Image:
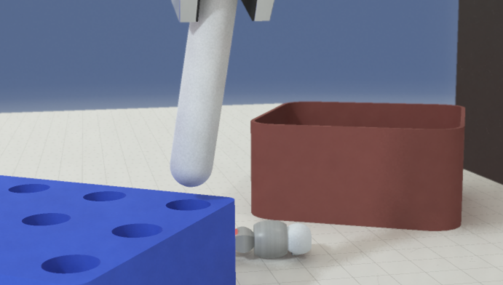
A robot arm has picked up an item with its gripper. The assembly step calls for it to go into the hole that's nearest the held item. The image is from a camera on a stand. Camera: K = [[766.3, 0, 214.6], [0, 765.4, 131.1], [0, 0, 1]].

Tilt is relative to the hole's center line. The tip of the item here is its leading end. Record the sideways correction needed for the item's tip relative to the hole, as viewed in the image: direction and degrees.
Right, 9°
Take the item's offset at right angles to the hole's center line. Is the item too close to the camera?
No.
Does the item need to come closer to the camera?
Yes.
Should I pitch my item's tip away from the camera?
Yes.
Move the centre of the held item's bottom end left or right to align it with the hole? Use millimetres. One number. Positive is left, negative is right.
0.2
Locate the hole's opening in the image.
(188,204)
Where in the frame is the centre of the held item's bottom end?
(188,186)
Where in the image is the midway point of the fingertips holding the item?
(220,10)
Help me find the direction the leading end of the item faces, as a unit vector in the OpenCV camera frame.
[-0.15, 0.98, 0.11]
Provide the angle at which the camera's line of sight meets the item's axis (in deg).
79
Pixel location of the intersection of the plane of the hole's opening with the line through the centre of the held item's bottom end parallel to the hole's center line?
(188,201)
